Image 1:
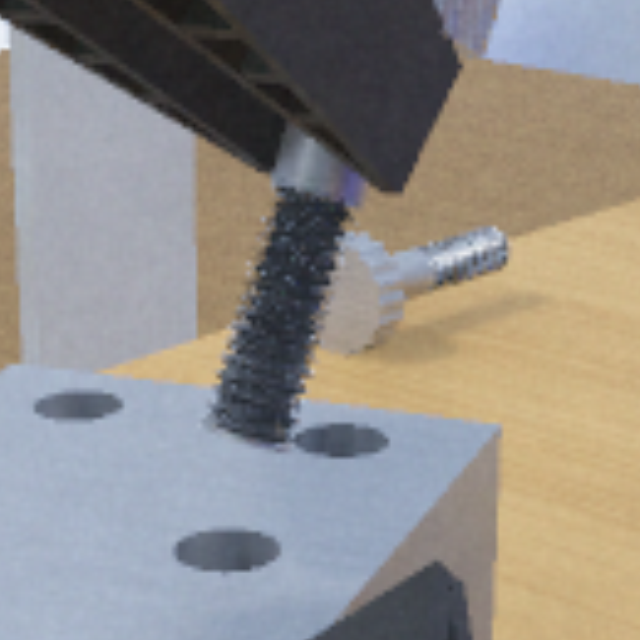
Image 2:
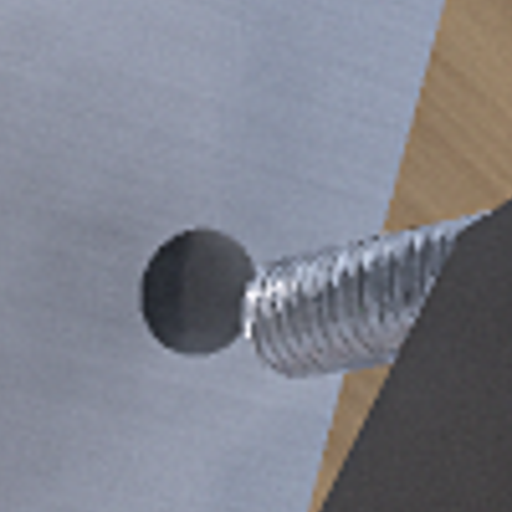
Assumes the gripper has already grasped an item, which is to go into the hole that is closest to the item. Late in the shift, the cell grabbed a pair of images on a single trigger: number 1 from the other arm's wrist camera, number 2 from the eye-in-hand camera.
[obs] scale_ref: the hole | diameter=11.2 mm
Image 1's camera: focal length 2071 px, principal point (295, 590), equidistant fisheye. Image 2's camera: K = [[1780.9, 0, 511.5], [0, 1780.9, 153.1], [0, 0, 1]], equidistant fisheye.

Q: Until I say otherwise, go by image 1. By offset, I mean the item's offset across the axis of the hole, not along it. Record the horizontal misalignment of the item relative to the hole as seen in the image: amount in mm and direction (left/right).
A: 2.0 mm right

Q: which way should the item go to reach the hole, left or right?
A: left

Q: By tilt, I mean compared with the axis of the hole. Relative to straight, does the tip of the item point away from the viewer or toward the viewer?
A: toward

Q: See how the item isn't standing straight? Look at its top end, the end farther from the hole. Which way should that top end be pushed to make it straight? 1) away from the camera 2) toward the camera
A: 2

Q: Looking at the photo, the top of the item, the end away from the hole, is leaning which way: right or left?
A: right

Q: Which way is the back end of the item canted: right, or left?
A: It's canted right.

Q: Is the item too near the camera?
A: Yes

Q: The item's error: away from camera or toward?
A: Toward the camera.

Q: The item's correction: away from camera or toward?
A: Away from the camera.
